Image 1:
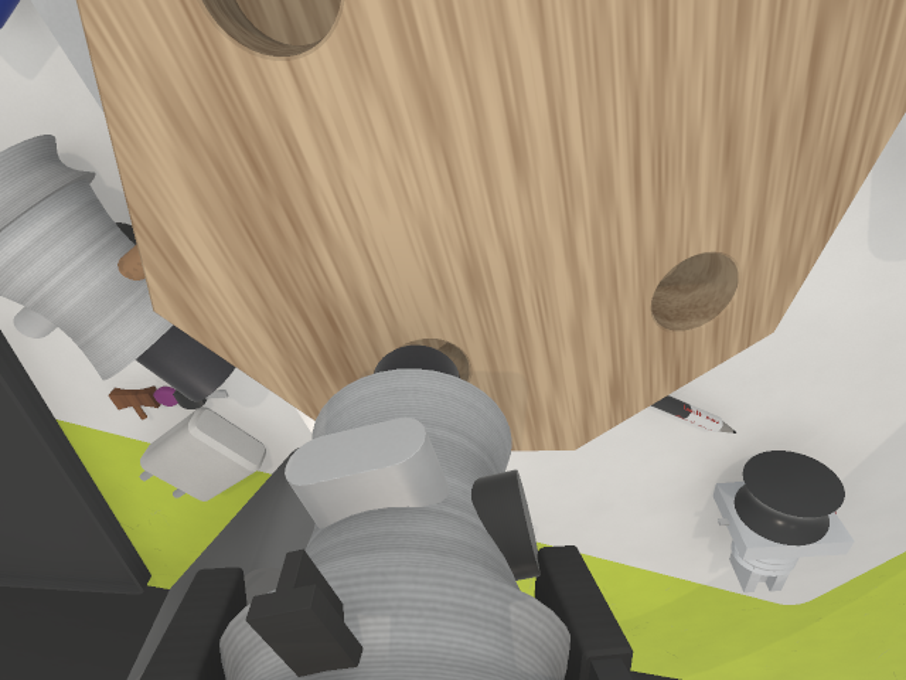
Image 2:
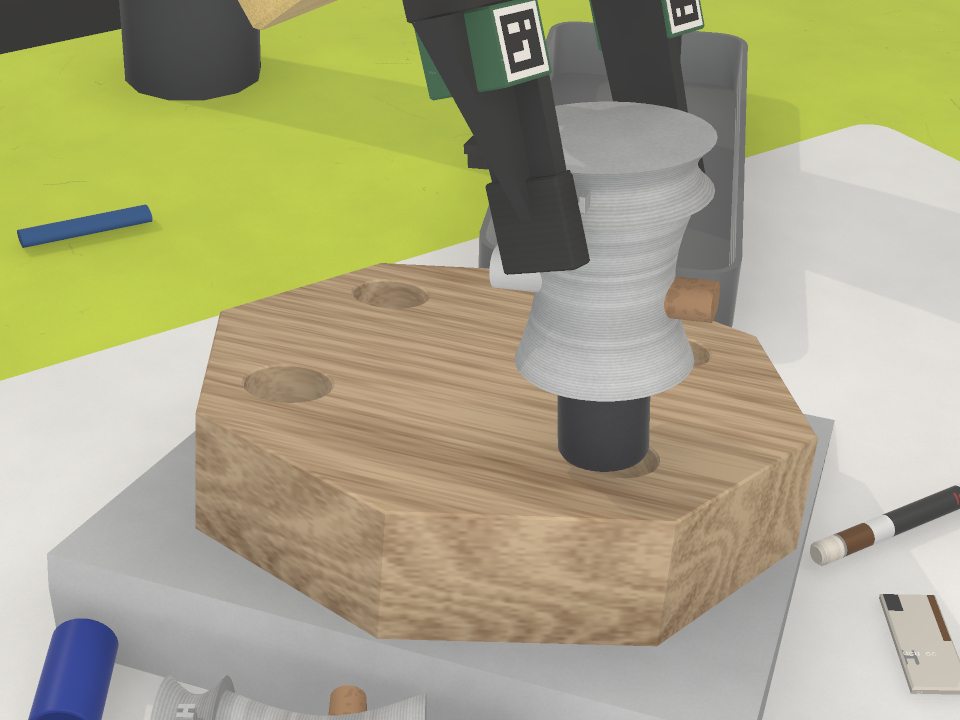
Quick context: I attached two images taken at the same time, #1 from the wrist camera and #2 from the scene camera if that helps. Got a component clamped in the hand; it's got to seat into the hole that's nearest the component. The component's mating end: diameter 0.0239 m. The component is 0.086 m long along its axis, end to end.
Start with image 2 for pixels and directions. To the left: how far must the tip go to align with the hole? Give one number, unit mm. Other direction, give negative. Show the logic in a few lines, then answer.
Tip at [603, 448], hole at [611, 454]
Gap along the axis ≈ 2.4 mm
Pushed straight in, it lands at [602, 457]
Its miss has a component of 8.7 px to the left
Scale that way ≈ 3.81 px/mm
Offset = 8.7 / 3.81 = 2.3 mm
Final answer: -2.3
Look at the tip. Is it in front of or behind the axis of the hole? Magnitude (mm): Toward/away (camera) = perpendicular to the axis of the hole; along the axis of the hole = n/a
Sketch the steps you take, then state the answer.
Image 2: tip at [603, 448], hole at [611, 454]
Image 1: tip at [416, 379], hole at [426, 376]
Let g be the gap along the axis, d the offset away from image 2's camera, and s the offset to the right in image 2
s ≈ -2.3 mm
In image 2 it looks 1.2 mm out along the axis: 0.89 g + 0.45 d = 1.2
In image 1 it looks -2.9 mm across the axis (right is positive): 0.94 d + 0.35 s = -2.9
Solving: g = 2.5 mm, d = -2.2 mm
Final answer: in front, 2.2 mm
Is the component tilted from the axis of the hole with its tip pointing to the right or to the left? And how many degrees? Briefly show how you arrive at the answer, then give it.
Tip at [603, 448]
50 mm back along its center line: [604, 275]
If it were straight, that would be at [626, 270]
The difference has a component of 20.8 px to the left
At about 4.05 px/mm, that's 20.8 / 4.05 = 5.1 mm
Its tail end leans asin(5.1 / 50) = 6° that way, so its tip points to the right
Final answer: right, 6 degrees
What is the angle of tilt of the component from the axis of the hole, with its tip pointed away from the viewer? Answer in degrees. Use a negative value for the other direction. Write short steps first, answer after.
If it were straight, the component would be seen about 63° from end-on
It's seen about 59° from end-on
Its tail end leans 63 - 59 = 4° toward the viewer, so its tip points away from the viewer
Final answer: +4
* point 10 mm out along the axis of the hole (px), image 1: [430, 400]
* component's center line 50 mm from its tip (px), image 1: [407, 538]
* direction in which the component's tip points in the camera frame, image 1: [-0.03, -0.53, 0.85]
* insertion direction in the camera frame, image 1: [-0.14, -0.57, 0.81]
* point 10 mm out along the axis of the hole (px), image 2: [615, 420]
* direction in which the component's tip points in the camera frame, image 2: [0.03, 0.89, 0.46]
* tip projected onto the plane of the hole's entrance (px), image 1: [416, 374]
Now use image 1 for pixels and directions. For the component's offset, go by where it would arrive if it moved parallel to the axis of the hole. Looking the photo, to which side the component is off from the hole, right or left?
Left
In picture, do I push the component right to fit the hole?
Yes
